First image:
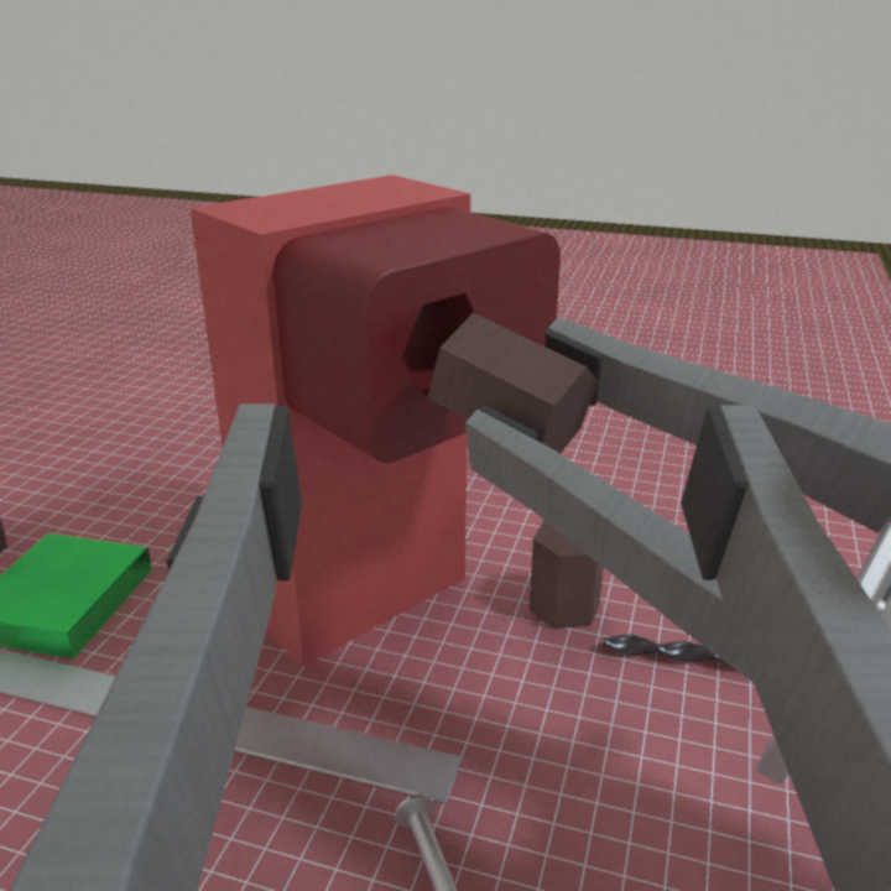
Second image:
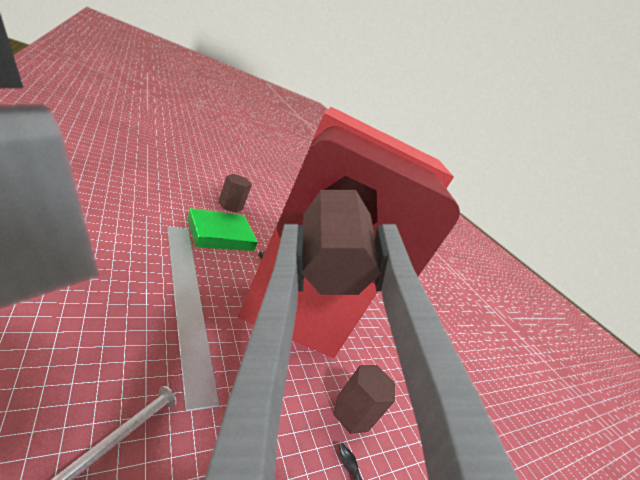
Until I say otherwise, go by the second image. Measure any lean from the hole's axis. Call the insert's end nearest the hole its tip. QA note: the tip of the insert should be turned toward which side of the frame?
Right
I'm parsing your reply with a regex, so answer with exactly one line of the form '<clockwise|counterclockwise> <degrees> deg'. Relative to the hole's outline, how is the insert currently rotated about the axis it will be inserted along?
counterclockwise 23 deg
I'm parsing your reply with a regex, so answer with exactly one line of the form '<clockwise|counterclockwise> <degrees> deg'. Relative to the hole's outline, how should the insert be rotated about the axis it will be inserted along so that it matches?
clockwise 23 deg
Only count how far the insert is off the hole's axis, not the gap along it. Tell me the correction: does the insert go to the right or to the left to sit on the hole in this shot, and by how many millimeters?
To the right, 4.6 millimeters
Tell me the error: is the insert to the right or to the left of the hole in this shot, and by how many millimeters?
To the left, 4.6 millimeters
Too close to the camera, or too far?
Too close.
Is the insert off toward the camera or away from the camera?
toward the camera
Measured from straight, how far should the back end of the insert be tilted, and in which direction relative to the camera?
16°, toward the camera
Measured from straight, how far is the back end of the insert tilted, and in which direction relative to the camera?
16°, away from the camera
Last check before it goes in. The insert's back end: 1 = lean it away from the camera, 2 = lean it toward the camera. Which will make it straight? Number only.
2
